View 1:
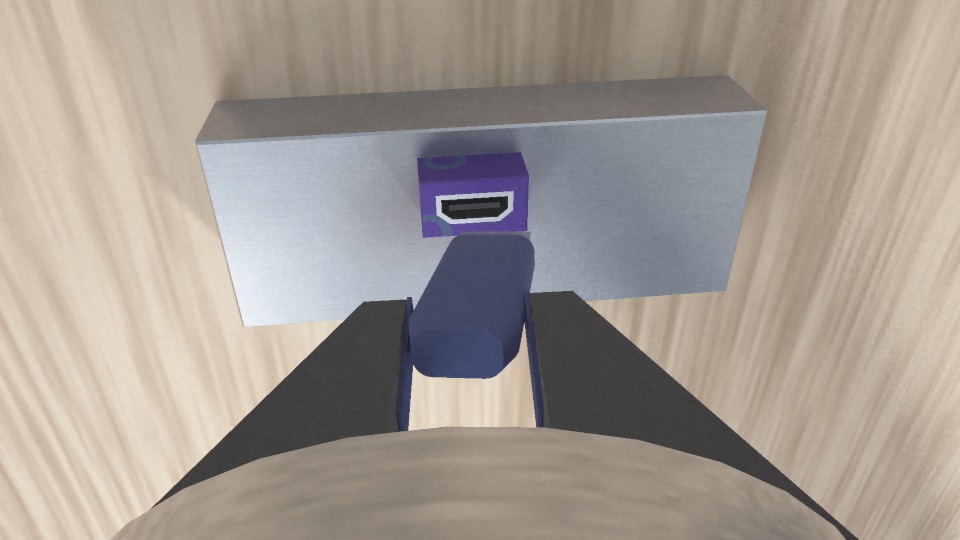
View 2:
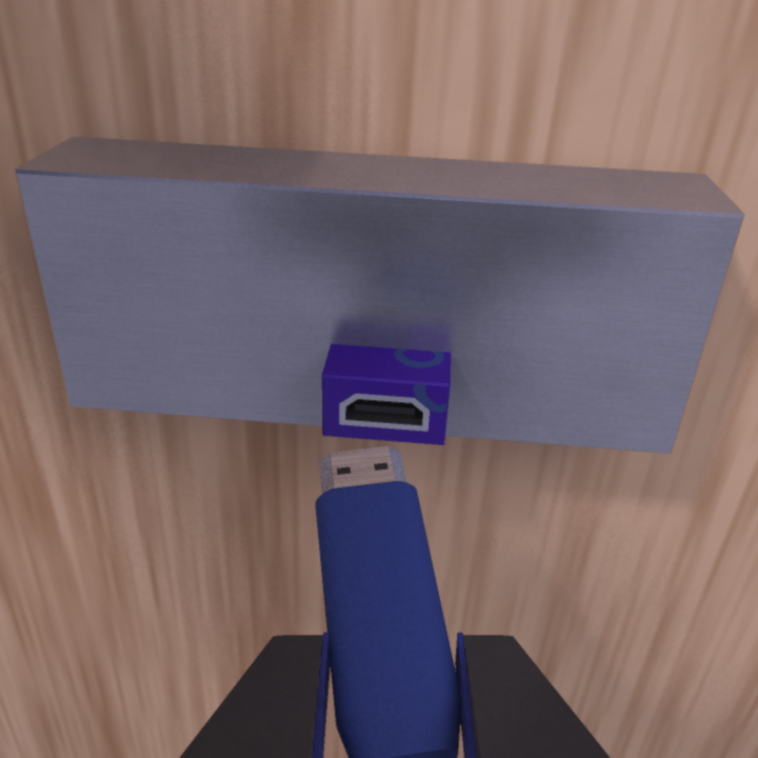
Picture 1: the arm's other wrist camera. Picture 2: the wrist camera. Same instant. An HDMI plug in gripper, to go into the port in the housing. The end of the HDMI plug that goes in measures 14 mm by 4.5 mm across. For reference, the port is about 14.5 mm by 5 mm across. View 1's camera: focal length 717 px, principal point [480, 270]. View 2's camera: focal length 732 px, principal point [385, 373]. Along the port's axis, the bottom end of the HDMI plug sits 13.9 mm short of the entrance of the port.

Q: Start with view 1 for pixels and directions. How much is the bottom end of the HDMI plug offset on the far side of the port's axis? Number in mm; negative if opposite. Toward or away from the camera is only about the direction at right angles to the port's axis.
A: 0.6
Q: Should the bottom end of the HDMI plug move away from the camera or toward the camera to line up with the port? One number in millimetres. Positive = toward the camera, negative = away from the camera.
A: 0.6
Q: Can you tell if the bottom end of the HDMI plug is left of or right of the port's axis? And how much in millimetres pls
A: 3.0 mm right
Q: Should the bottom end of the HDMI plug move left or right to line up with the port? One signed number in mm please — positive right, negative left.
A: -3.0
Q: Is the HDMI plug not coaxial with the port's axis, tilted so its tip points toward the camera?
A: no
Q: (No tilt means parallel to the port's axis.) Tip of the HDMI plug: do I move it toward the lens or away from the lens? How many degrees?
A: Toward the lens, 16°
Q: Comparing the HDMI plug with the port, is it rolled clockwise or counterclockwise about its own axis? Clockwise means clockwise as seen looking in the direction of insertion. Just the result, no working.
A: counterclockwise
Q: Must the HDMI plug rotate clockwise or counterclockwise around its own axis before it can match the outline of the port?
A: clockwise
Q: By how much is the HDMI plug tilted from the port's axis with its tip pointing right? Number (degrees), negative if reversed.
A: 11
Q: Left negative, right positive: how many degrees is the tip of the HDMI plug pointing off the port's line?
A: 11°
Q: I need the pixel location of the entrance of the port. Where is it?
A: [474, 208]
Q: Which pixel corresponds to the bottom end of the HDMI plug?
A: [496, 241]
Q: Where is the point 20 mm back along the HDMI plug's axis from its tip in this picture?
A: [483, 278]
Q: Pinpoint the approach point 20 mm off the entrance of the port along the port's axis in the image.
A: [485, 259]
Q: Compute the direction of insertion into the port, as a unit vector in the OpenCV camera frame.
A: [-0.10, -0.57, 0.82]
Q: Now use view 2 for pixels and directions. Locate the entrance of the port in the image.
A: [384, 411]
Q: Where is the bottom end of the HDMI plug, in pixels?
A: [359, 456]
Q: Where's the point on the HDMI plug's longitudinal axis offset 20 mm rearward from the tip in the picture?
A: [375, 560]
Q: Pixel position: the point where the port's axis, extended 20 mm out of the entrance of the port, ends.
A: [374, 481]
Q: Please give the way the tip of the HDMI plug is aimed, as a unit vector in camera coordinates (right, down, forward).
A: [-0.14, -0.71, 0.69]
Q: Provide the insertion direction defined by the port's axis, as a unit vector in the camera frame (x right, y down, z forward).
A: [0.08, -0.52, 0.85]
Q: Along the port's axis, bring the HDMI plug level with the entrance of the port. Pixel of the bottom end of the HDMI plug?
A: [367, 410]
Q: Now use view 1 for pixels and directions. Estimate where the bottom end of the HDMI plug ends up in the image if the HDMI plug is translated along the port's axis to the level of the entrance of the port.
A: [488, 207]
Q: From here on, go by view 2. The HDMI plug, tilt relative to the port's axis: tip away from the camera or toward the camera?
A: toward
